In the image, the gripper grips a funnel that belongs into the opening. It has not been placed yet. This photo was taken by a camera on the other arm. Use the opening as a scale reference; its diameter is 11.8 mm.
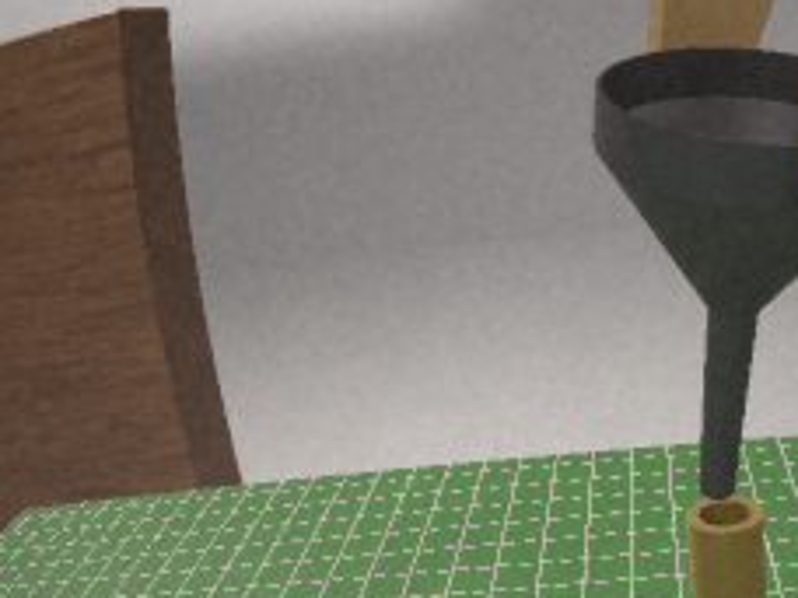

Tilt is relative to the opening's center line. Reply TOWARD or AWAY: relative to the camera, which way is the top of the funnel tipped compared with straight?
TOWARD
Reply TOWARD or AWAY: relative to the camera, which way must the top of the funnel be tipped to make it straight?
AWAY
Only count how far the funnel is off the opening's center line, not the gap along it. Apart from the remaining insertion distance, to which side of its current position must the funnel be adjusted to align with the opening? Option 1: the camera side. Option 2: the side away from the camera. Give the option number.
2
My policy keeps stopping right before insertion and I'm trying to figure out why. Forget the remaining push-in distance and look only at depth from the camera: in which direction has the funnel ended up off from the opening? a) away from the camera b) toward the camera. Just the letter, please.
b
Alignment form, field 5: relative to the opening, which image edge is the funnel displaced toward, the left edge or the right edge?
Left edge
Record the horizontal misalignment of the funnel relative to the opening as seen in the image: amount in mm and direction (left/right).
1 mm left
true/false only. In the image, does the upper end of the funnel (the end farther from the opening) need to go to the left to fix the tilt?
true
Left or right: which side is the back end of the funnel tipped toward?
Right
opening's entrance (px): (724, 513)
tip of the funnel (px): (716, 488)
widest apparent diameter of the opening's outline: 53 px
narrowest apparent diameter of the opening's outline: 25 px
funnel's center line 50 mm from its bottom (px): (736, 282)
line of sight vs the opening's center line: 62°
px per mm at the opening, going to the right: 4.5
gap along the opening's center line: 8 mm
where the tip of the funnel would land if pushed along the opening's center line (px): (718, 520)
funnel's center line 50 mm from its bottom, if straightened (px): (707, 259)
